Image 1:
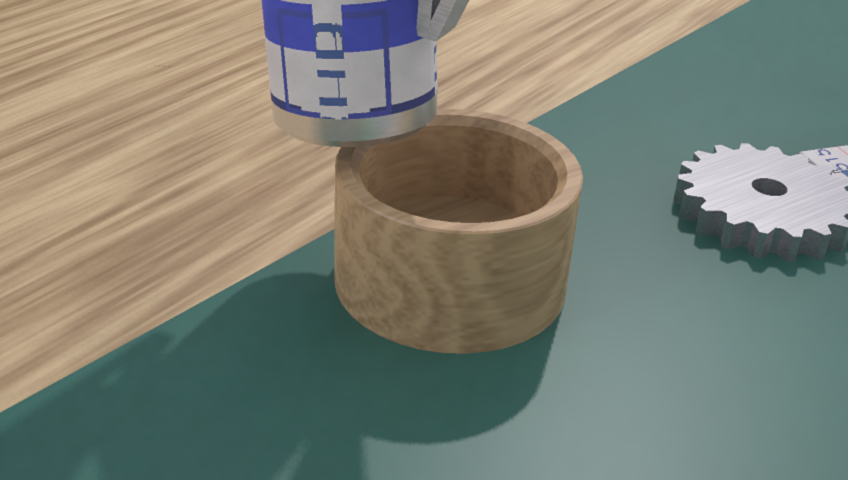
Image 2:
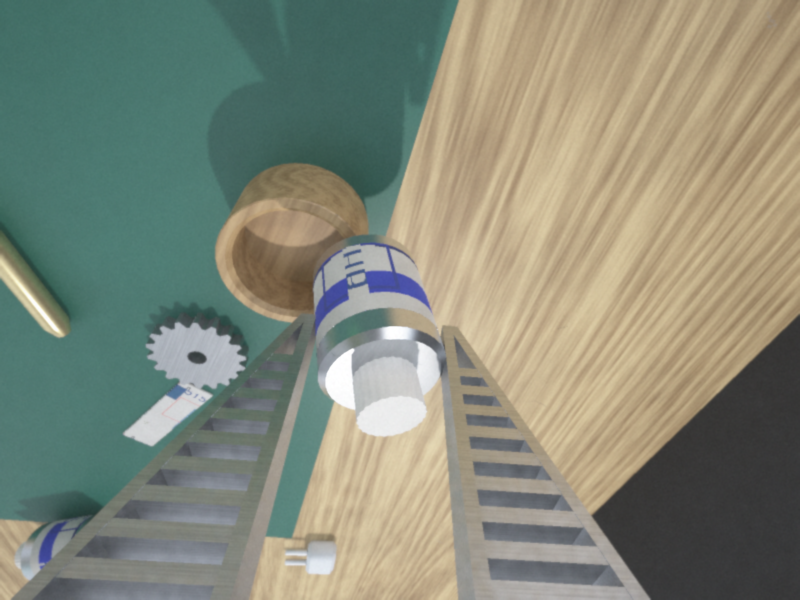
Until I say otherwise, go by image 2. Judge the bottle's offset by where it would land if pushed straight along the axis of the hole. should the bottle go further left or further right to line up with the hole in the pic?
further left
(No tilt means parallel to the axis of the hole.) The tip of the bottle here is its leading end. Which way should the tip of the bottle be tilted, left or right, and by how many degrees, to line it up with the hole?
Right, 8 degrees
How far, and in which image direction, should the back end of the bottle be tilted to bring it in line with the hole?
8° to the left
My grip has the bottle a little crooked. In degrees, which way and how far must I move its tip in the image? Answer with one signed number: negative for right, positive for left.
-8°
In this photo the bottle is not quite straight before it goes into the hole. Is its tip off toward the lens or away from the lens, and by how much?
Toward the lens, 3°
